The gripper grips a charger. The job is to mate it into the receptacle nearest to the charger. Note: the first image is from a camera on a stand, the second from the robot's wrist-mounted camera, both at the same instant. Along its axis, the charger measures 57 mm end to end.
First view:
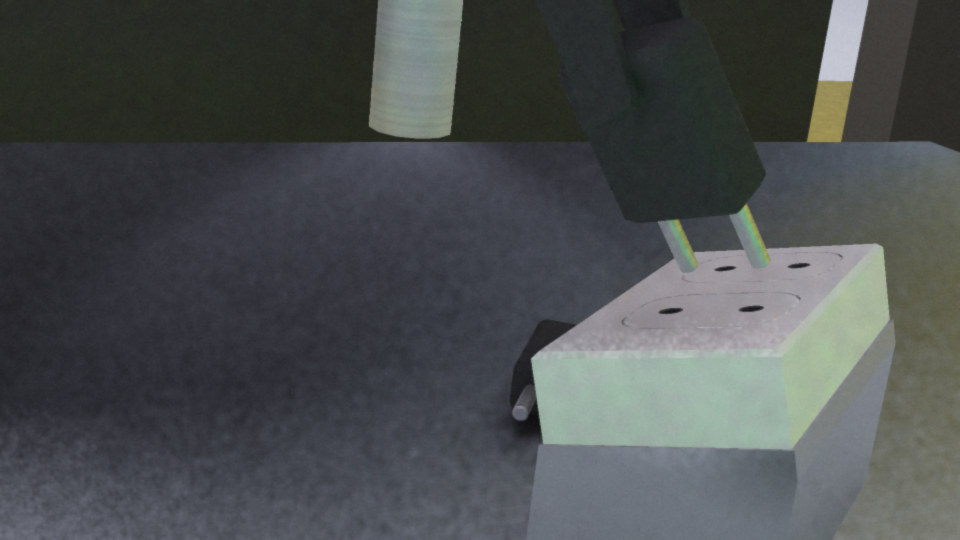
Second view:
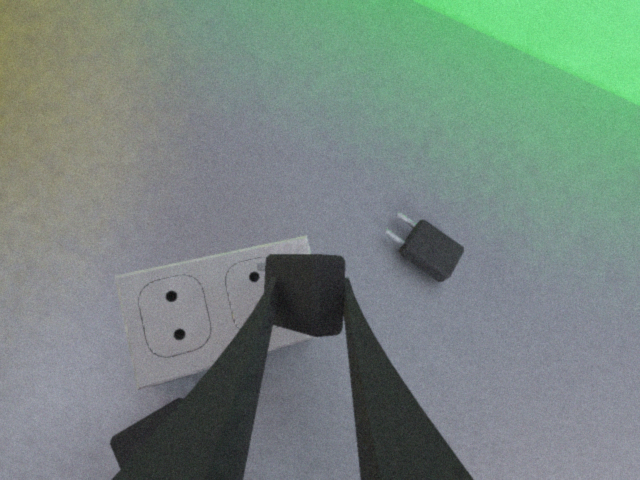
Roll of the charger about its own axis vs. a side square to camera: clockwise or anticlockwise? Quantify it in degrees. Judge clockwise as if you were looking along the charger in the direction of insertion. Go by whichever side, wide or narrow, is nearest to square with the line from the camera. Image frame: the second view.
Anticlockwise, 7°

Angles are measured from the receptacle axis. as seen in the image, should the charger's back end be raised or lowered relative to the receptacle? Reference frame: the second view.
it should be raised.

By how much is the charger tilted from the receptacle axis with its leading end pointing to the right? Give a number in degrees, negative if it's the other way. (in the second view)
-21

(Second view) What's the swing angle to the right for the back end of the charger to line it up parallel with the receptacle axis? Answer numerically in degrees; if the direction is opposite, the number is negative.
-21

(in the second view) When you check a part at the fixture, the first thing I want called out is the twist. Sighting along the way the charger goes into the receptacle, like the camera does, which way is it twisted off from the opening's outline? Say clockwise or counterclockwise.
clockwise

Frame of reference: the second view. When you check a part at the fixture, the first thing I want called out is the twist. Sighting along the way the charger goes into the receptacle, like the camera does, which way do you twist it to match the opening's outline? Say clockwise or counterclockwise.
counterclockwise

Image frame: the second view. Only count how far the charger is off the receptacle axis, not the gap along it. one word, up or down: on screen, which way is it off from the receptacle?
up

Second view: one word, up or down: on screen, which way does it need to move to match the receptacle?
down

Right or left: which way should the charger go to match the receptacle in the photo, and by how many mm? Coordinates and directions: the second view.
Right, 1 mm

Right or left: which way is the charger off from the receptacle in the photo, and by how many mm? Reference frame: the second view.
Left, 1 mm
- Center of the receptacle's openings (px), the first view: (710, 309)
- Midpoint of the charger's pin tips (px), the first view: (725, 266)
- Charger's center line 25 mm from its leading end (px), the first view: (683, 172)
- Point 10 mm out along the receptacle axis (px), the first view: (705, 266)
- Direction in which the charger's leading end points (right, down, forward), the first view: [0.43, 0.81, 0.39]
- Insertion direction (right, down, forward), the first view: [0.15, 0.97, 0.20]
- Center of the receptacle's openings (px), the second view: (258, 294)
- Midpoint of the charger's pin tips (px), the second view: (259, 285)
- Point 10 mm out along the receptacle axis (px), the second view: (261, 294)
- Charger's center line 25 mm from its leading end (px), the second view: (286, 289)
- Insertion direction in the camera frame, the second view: [-0.28, 0.13, 0.95]
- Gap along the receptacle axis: 10 mm
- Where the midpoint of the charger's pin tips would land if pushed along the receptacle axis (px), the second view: (256, 286)
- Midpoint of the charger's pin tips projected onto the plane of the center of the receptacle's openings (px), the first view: (730, 309)

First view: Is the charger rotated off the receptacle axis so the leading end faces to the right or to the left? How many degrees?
Right, 15°

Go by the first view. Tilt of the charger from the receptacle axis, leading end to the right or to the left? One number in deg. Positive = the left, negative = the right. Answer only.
-15

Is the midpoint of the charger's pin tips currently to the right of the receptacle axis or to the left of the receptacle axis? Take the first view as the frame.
Right

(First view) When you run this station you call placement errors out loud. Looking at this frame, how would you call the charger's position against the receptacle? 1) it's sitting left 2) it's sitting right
2
